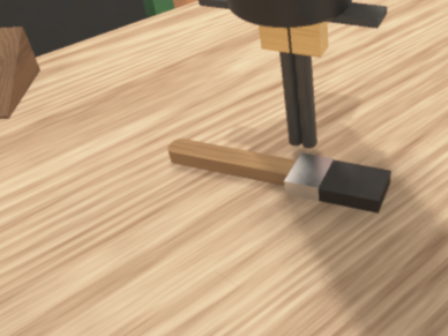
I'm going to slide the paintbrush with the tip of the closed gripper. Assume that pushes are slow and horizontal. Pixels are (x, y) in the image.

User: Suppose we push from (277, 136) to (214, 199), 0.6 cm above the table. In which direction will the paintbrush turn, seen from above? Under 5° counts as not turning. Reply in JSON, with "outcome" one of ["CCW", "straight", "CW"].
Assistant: {"outcome": "CCW"}
